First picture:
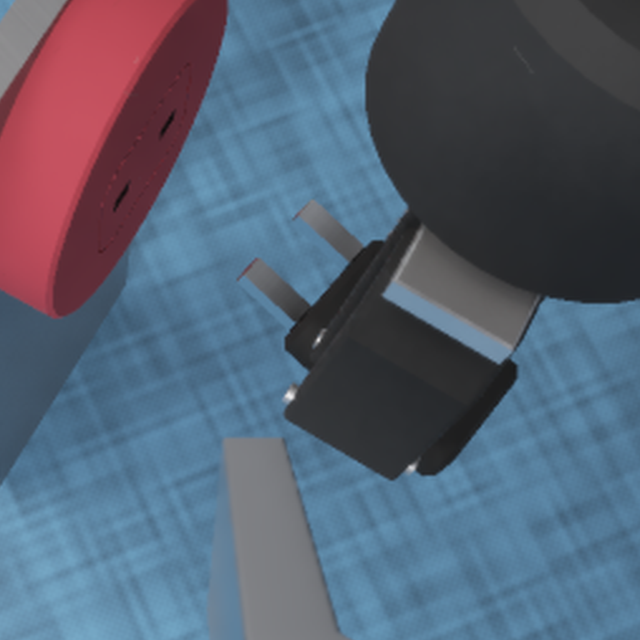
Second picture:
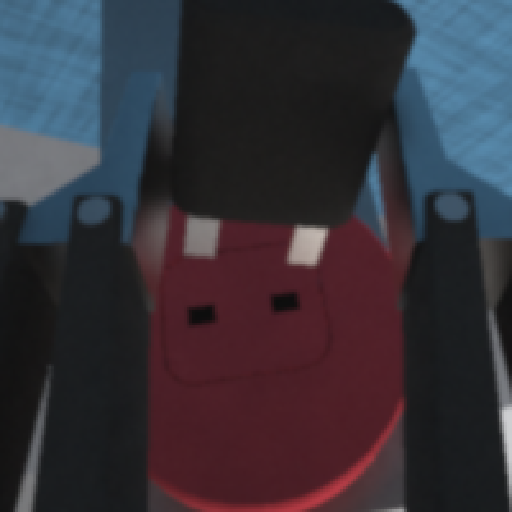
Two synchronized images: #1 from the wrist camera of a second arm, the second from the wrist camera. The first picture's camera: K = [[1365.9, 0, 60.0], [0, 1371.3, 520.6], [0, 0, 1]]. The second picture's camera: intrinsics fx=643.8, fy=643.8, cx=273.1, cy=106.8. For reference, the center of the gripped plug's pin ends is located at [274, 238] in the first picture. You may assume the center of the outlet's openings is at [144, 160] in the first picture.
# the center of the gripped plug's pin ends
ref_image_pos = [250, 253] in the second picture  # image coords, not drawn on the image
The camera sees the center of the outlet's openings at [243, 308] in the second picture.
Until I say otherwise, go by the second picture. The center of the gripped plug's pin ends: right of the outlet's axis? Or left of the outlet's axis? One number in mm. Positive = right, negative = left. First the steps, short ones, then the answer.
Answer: Tip at [250, 253], outlet at [243, 308]
Gap along the axis ≈ 36.2 mm
Pushed straight in, it lands at [256, 311]
Its miss has a component of 11.9 px right
Scale that way ≈ 3.83 px/mm
Offset = 11.9 / 3.83 = 3.1 mm
Final answer: 3.1
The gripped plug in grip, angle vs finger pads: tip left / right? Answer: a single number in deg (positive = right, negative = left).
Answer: -10
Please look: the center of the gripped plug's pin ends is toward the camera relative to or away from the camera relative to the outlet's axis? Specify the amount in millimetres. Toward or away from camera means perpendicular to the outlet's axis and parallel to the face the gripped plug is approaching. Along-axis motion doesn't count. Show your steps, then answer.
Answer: The second picture: tip at [250, 253], outlet at [243, 308]
The first picture: tip at [274, 238], outlet at [144, 160]
Let g be the gap along the axis, d the offset away from the second picture's camera, and s the offset to the right in the second picture
s ≈ 3.1 mm
In the second picture it looks 11.0 mm out along the axis: 0.34 g + 0.94 d - 0.02 s = 11.0
In the first picture it looks 34.9 mm out along the axis: 0.98 g + 0.18 d - 0.1 s = 34.9
Solving: g = 36.2 mm, d = -1.3 mm
Final answer: Toward, 1.3 mm
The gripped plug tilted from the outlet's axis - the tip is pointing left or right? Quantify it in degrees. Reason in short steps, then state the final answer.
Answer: Tip at [250, 253]
50 mm back along its center line: [288, 72]
If it were straight, that would be at [238, 117]
The difference has a component of 57.4 px right
At about 6.22 px/mm, that's 57.4 / 6.22 = 9.2 mm
Its tail end leans asin(9.2 / 50) = 11° that way, so its tip points left
Final answer: Left, 11°
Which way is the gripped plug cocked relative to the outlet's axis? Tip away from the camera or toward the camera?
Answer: Toward
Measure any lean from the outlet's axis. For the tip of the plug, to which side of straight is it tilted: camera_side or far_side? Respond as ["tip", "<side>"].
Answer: ["tip", "camera_side"]
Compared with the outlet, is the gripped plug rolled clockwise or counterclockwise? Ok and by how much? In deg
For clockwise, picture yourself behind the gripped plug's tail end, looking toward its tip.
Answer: Clockwise, 9°
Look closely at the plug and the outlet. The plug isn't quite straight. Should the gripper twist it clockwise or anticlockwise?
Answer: anticlockwise
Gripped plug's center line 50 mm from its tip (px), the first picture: [432, 385]
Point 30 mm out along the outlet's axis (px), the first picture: [256, 218]
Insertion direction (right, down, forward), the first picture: [-0.86, -0.49, 0.13]
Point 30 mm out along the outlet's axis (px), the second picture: [237, 261]
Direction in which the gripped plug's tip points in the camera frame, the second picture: [-0.15, 0.75, 0.64]
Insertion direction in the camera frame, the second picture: [0.01, 0.60, 0.80]
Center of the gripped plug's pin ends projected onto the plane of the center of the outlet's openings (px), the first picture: [138, 167]
